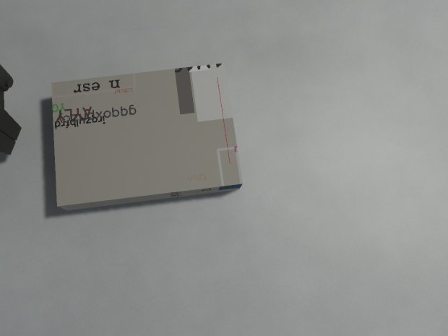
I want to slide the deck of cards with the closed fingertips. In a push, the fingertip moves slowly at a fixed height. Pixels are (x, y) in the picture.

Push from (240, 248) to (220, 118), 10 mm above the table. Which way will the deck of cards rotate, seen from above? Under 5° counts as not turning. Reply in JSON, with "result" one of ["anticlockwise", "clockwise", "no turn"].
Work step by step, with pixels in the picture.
In the picture, it goes mostly up.
The center of mass is at (145, 136).
The push's line passes right of the center of mass.
Pushing up, right of the center of mass, turns it counterclockwise.
Answer: {"result": "anticlockwise"}
